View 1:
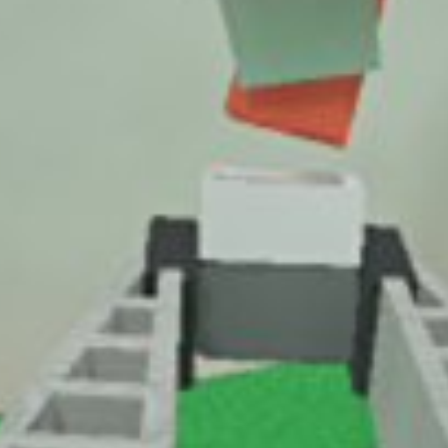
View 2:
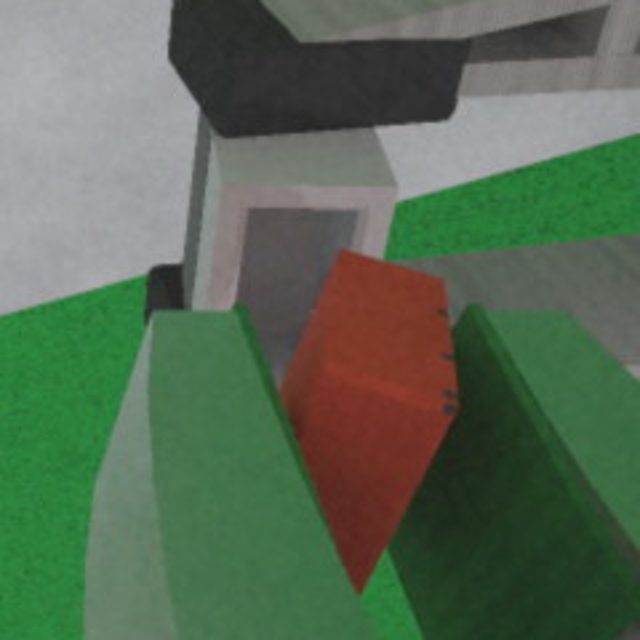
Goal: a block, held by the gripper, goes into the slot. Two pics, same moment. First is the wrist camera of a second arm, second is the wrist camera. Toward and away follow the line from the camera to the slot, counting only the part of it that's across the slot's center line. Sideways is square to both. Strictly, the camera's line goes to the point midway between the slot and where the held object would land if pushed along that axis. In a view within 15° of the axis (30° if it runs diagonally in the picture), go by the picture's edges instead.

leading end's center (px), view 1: (284, 131)
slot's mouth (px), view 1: (281, 177)
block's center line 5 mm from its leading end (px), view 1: (294, 93)
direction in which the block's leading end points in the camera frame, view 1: [-0.27, 0.95, -0.12]
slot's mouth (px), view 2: (287, 308)
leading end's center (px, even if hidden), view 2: (345, 361)
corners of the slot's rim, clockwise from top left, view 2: (249, 211), (360, 213), (322, 397), (223, 392)
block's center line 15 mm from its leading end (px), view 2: (336, 448)
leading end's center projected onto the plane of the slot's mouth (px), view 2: (332, 312)
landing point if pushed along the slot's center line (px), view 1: (281, 181)
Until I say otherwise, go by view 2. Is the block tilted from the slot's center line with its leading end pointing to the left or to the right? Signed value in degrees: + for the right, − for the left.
7
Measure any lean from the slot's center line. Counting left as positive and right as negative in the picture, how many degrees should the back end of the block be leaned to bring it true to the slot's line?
-7°
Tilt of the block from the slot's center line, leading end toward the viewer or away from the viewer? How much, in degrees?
17 degrees away
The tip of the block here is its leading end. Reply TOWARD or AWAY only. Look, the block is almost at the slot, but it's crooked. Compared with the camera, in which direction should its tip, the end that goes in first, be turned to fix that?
TOWARD
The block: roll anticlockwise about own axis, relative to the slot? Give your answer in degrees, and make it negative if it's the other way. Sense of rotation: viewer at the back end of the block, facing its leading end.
-13
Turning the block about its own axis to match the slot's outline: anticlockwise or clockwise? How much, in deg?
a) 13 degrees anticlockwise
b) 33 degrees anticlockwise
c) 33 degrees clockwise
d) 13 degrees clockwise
a
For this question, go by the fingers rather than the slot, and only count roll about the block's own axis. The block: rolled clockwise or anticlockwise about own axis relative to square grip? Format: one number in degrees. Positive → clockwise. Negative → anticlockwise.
11
